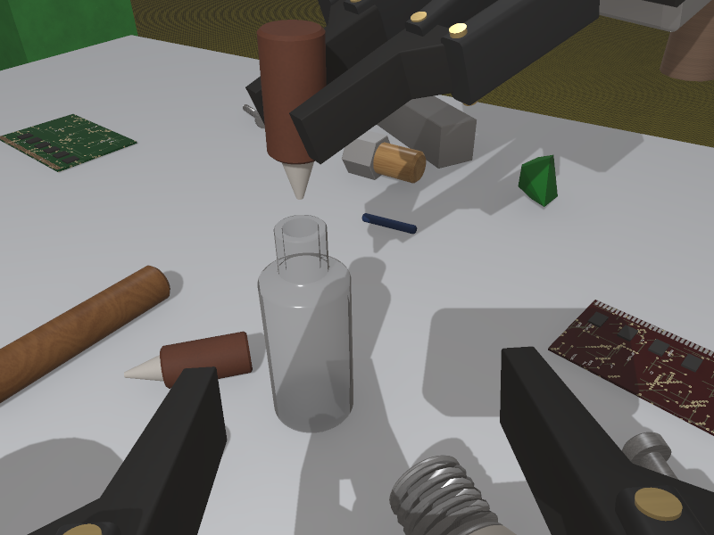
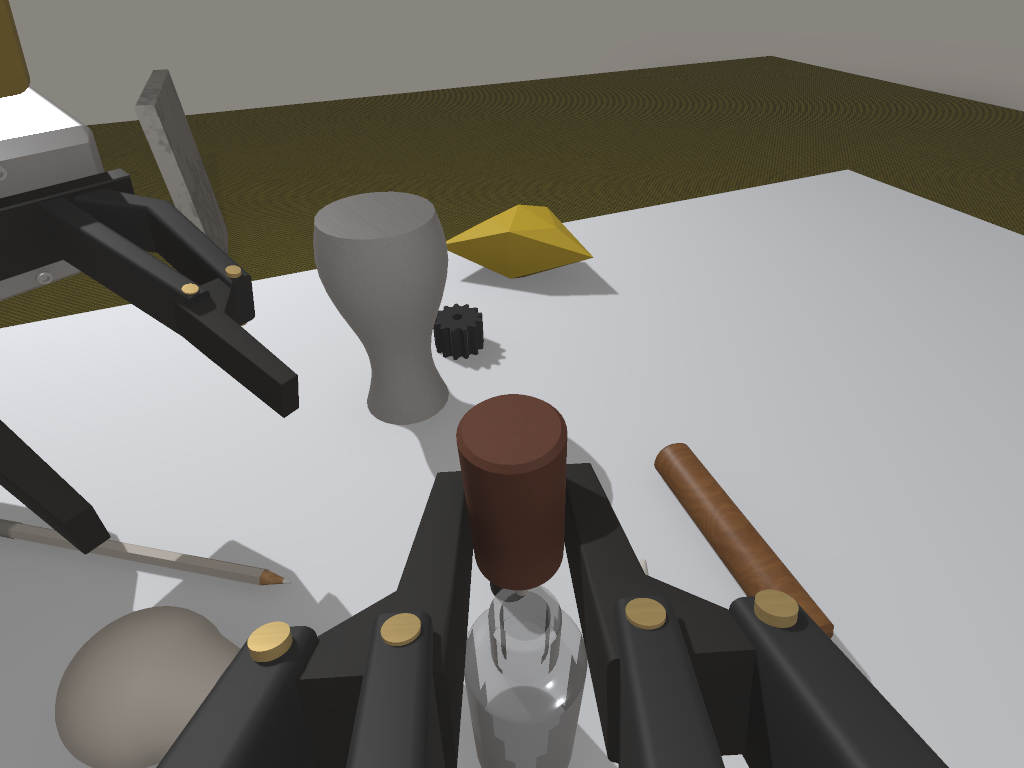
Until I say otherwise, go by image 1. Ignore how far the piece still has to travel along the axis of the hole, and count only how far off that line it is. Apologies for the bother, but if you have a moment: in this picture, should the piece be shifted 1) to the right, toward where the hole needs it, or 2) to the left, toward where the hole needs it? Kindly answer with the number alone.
2
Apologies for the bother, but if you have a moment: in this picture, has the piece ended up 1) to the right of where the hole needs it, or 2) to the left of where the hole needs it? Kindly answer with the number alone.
1
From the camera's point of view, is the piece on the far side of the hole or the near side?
The near side
